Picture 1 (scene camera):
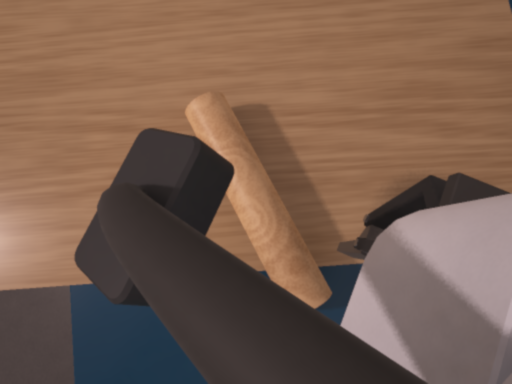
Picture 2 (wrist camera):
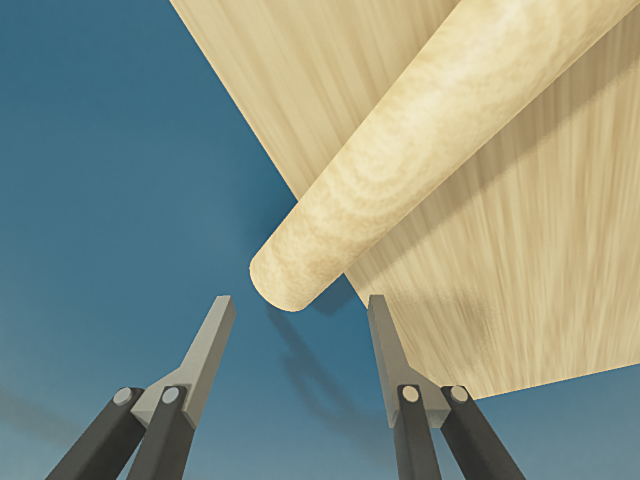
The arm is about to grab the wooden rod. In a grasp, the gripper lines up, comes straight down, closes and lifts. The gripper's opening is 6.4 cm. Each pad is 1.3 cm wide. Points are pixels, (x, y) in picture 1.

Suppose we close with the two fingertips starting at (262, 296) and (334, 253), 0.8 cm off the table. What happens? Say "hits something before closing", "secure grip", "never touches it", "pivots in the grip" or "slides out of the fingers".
secure grip
